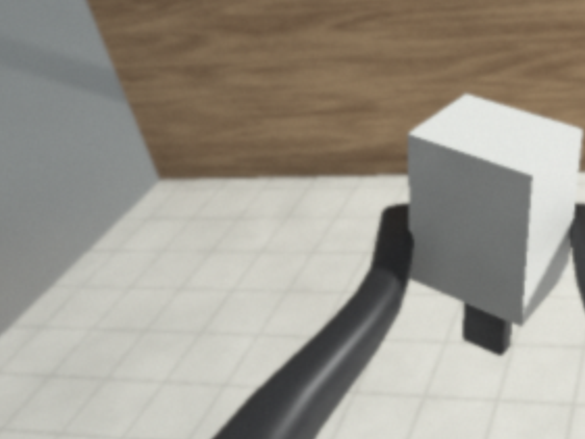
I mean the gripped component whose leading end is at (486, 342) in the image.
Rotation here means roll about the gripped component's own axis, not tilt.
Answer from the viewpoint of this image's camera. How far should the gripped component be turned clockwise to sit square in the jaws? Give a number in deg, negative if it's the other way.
-30.5

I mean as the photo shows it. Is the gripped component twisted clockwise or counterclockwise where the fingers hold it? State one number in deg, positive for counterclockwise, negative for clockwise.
-30.5

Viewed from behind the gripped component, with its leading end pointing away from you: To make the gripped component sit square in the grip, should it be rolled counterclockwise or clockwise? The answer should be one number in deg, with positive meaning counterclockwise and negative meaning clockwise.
30.5

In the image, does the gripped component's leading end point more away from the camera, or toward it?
Away
